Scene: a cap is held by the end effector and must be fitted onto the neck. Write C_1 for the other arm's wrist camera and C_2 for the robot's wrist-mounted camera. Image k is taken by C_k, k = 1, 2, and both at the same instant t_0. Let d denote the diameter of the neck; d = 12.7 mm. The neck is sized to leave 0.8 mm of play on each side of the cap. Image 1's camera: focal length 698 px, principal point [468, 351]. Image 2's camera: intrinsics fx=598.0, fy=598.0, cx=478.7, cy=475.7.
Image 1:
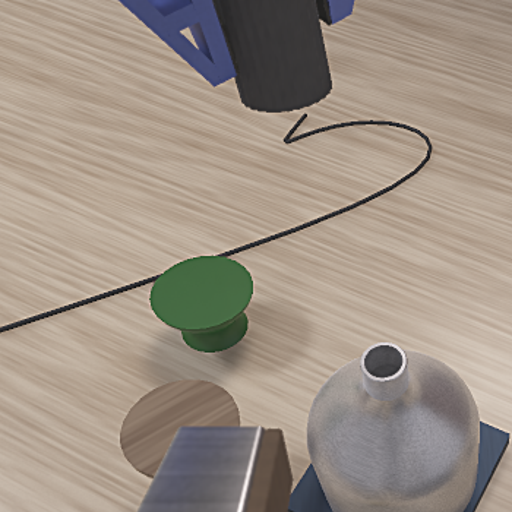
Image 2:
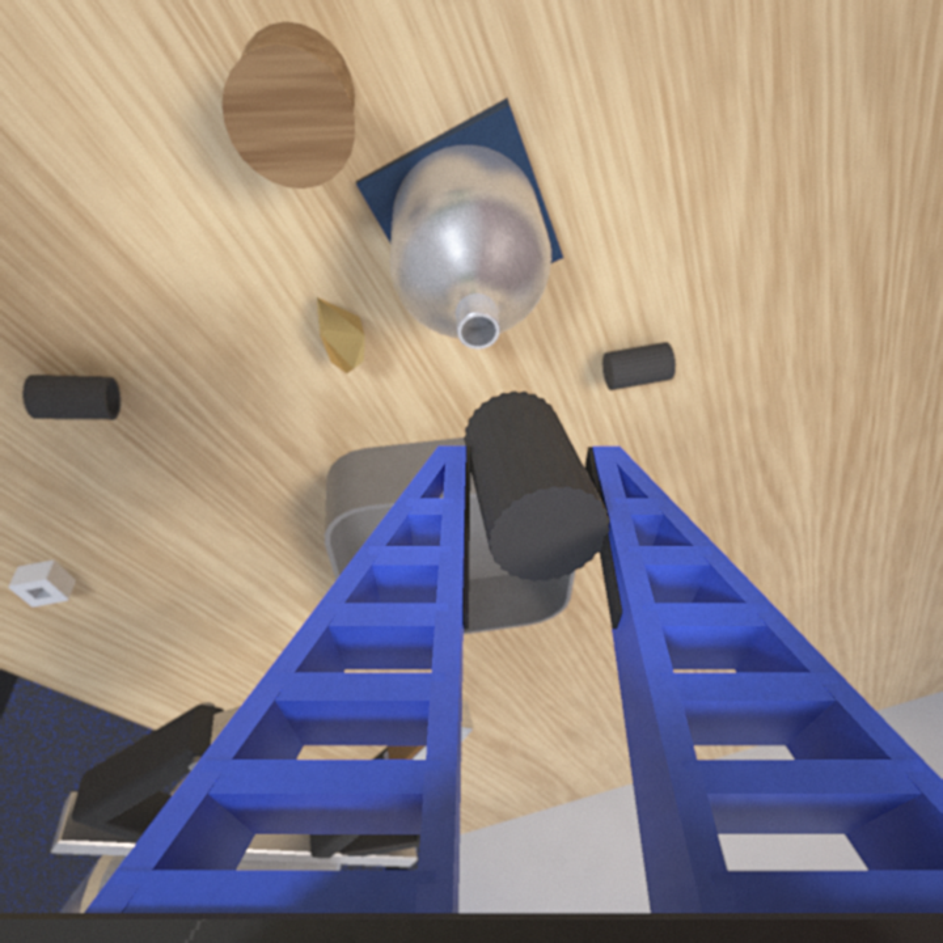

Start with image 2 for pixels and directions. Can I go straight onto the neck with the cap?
No. Tilt the cap's back end 6 degrees left and 11 degrees to the far side, pivoting on its leading end. Move the cap 4 mm left and 24 mm to the far side. Then guide it straight on.
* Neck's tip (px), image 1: [383, 361]
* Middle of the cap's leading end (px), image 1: [287, 91]
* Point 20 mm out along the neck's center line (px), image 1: [376, 317]
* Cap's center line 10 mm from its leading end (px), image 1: [274, 40]
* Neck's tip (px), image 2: [478, 331]
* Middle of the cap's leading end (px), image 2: [512, 434]
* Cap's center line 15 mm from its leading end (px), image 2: [529, 480]
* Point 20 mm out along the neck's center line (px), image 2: [483, 373]
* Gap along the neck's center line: 70 mm
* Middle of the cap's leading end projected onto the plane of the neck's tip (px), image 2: [484, 254]
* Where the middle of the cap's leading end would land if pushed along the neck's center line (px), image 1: [336, 303]
